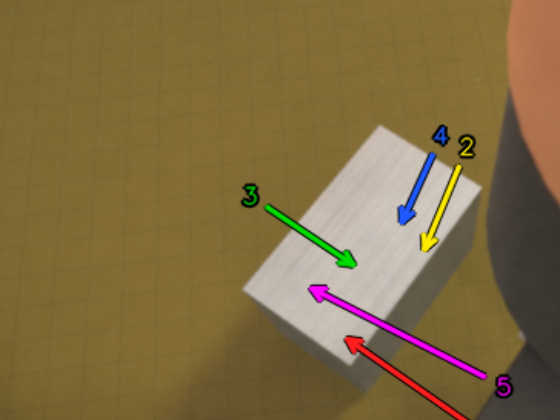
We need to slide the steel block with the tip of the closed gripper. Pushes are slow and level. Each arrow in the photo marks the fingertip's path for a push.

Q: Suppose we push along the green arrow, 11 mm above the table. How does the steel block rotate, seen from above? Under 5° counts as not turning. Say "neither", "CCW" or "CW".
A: neither
